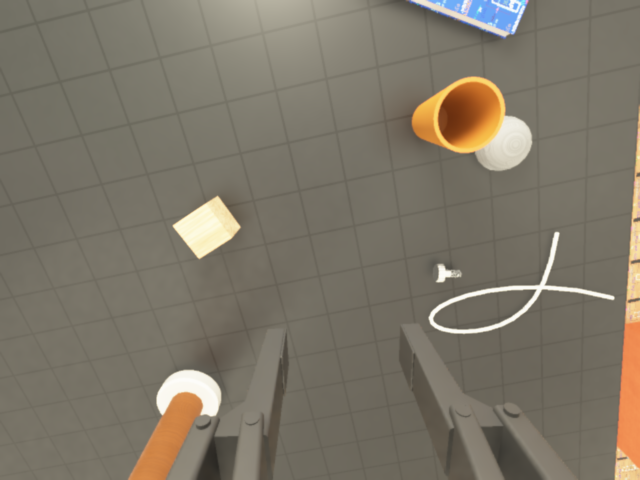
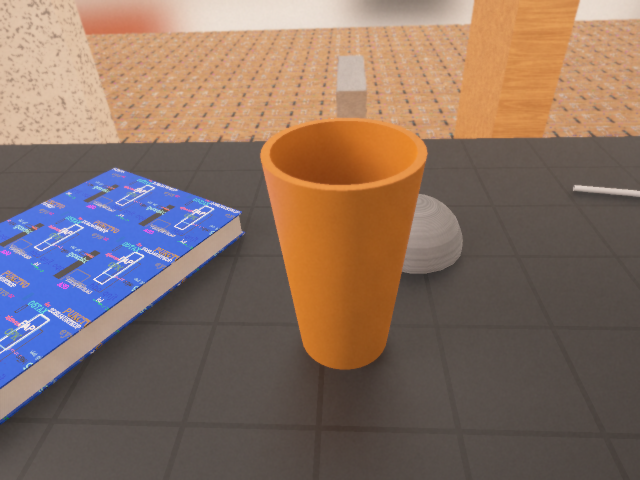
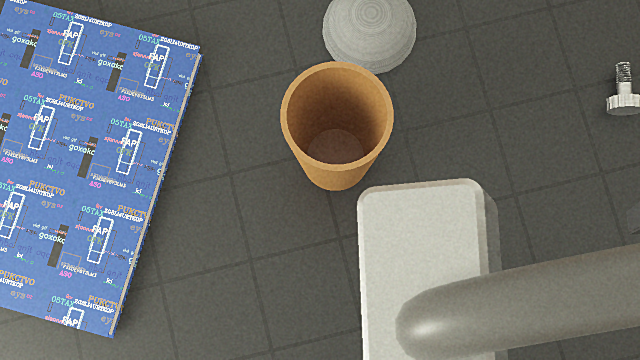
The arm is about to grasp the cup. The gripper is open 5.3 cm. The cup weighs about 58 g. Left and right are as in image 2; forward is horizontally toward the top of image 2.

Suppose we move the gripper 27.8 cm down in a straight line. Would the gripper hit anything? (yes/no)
no
